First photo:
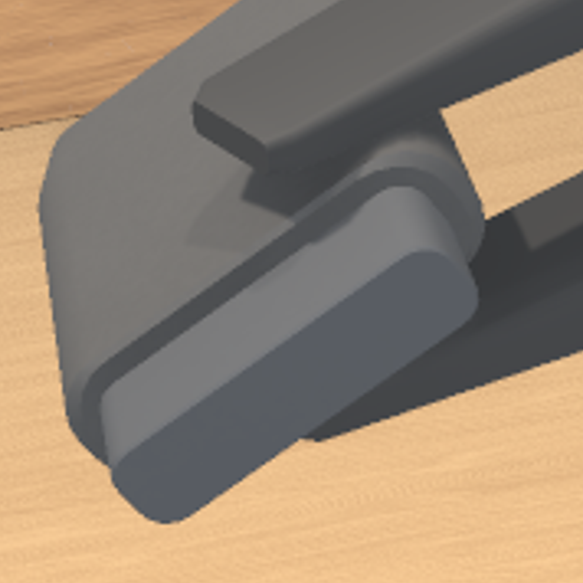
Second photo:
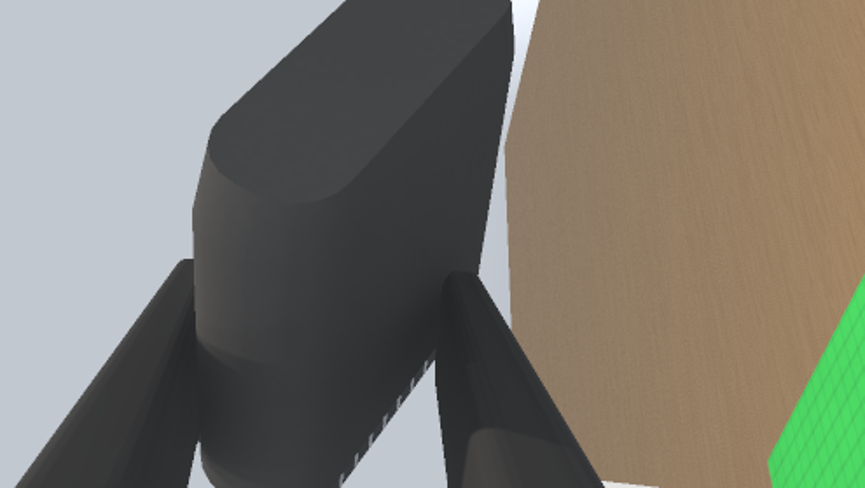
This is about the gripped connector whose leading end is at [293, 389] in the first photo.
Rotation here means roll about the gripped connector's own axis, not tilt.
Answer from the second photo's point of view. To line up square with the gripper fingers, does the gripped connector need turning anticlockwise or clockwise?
anticlockwise
